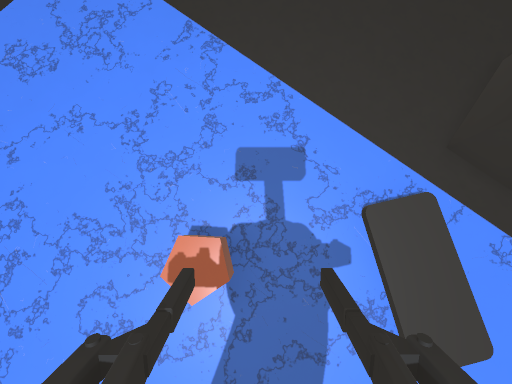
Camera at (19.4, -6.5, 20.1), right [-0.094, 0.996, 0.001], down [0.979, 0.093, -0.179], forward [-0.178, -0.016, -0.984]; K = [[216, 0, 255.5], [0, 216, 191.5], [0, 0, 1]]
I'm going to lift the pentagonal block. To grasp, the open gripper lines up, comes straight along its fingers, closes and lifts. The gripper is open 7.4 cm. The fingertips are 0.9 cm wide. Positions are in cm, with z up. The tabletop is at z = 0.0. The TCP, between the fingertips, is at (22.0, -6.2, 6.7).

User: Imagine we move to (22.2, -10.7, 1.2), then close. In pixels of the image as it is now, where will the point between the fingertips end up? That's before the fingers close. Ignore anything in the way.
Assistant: (203, 261)

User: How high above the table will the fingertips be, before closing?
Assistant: 1.2 cm

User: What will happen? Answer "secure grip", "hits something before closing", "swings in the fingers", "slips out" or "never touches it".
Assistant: secure grip
